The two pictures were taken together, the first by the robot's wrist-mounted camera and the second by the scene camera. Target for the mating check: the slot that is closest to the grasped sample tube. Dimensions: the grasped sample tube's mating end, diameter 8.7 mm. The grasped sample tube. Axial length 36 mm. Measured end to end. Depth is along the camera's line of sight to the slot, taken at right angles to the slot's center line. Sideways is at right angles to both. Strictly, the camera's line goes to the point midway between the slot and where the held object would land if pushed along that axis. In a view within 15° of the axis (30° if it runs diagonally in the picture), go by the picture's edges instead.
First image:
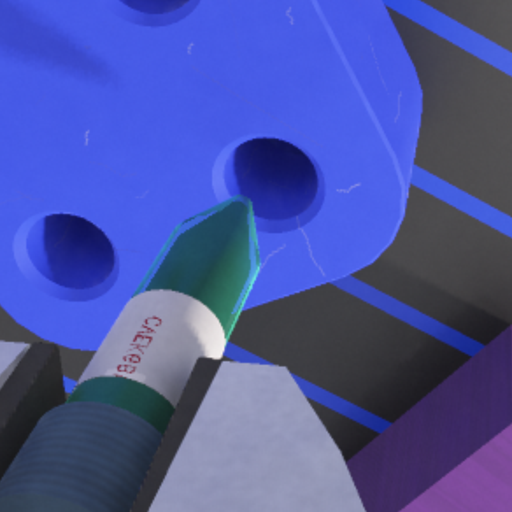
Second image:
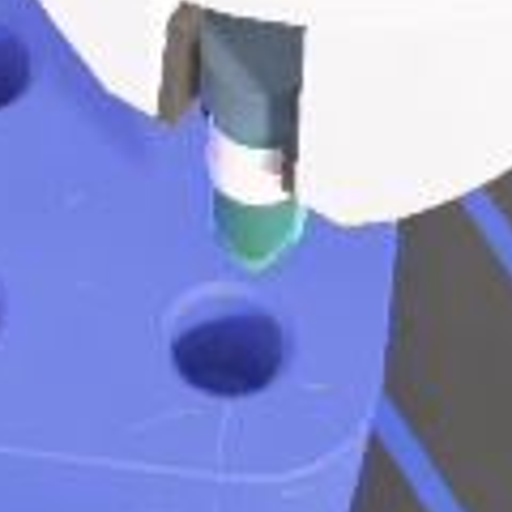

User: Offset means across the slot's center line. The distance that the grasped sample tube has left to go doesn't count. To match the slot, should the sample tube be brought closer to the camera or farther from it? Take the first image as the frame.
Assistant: Farther

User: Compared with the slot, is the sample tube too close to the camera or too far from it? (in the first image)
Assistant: Too close

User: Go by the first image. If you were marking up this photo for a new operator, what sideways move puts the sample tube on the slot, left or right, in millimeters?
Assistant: Right, 1.7 mm

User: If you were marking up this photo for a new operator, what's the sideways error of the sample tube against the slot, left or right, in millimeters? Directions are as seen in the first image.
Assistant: Left, 1.7 mm

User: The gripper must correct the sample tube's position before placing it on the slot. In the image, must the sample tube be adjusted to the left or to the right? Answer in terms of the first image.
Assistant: To the right

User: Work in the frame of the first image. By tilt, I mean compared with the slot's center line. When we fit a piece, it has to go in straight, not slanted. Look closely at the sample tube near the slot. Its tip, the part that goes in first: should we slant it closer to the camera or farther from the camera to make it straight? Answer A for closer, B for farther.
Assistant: B

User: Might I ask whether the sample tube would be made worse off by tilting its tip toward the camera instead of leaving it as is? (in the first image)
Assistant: Yes

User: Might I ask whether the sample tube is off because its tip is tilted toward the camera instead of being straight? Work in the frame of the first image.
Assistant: Yes
